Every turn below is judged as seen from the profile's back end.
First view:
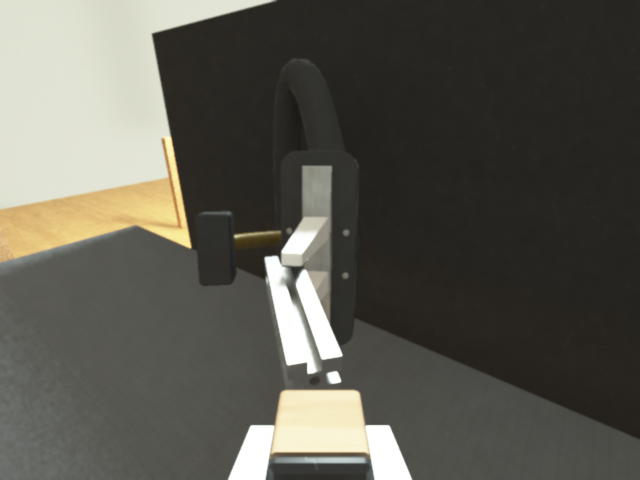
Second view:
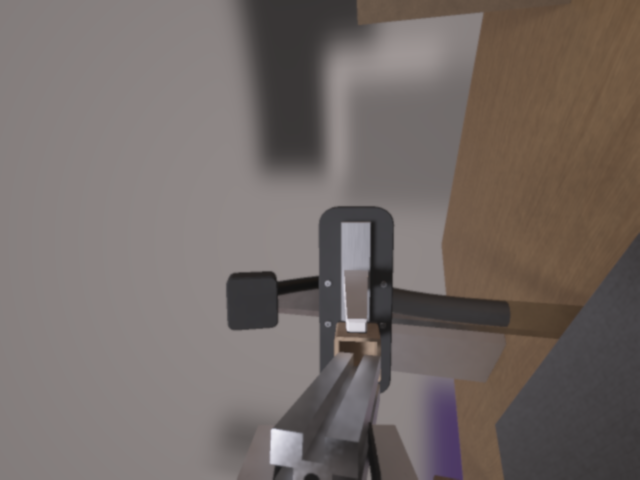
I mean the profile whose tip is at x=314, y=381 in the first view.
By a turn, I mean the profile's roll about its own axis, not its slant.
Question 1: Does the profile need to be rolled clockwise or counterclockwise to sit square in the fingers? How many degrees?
3 degrees counterclockwise

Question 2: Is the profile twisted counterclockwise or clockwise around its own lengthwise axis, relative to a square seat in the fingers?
clockwise
